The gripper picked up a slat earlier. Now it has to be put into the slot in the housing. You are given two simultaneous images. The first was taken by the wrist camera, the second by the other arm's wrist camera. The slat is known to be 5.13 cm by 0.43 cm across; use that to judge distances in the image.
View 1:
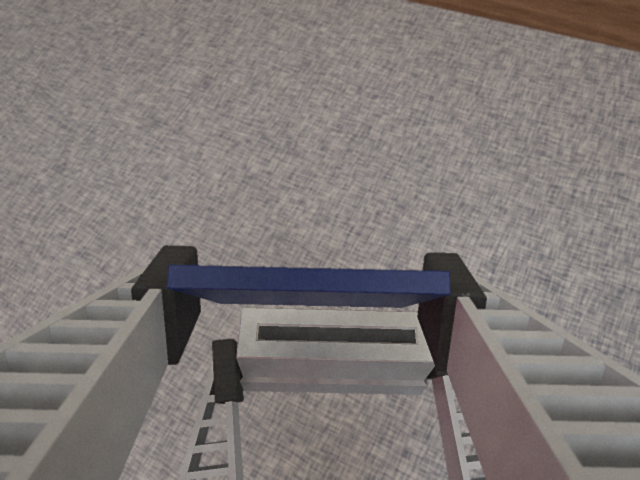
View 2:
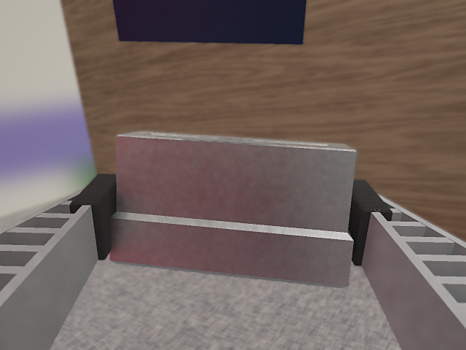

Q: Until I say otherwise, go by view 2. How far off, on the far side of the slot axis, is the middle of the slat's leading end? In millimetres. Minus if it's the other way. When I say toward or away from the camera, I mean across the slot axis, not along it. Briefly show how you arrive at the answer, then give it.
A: View 2: leading end at x=209, y=41, slot at x=235, y=139
View 1: leading end at x=311, y=298, slot at x=337, y=333
Let g be the gap along the axis, d the offset away from view 2's camera, and s the offset to the right in view 2
s ≈ -8.7 mm
In view 2 it looks 26.7 mm out along the axis: 1.0 g + 0.09 d = 26.7
In view 1 it looks 8.5 mm out along the axis: 0.35 g + 0.89 d + 0.3 s = 8.5
Solving: g = 26.5 mm, d = 2.1 mm
=> 2.1

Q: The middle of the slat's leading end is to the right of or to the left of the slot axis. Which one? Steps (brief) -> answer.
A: Leading end at x=209, y=41, slot at x=235, y=139
Gap along the axis ≈ 26.6 mm
Pushed straight in, it lands at x=205, y=137
Its miss has a component of 29.9 px to the left
Scale that way ≈ 3.46 px/mm
Offset = 29.9 / 3.46 = 8.6 mm
=> Left

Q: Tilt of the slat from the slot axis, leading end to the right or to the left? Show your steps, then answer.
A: Leading end at x=209, y=41
10 mm back along its center line: x=207, y=2
If it were straight, that would be at x=211, y=3
The difference has a component of 2.5 px to the left
At about 3.72 px/mm, that's 2.5 / 3.72 = 0.7 mm
Its tail end leans asin(0.7 / 10) = 4° that way, so its leading end points to the right
=> Right

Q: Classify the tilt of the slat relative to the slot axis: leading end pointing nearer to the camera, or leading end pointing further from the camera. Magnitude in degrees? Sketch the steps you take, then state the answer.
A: If it were straight, the slat would be seen about 99° from end-on
It's seen about 79° from end-on
Its tail end leans 99 - 79 = 20° nearer to the camera, so its leading end points further from the camera
=> 20° further
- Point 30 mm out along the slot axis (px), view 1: x=343, y=295
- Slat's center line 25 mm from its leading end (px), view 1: x=310, y=291
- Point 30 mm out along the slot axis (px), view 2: x=241, y=29
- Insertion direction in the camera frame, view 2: [-0.05, 0.98, 0.18]
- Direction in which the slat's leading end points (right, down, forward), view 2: [0.01, 0.86, 0.51]
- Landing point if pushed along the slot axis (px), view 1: x=310, y=331

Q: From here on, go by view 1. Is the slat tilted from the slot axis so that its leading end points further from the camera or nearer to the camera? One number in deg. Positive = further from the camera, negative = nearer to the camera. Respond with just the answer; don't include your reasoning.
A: 20

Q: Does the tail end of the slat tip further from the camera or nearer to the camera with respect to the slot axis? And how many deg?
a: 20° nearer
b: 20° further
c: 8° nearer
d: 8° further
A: a
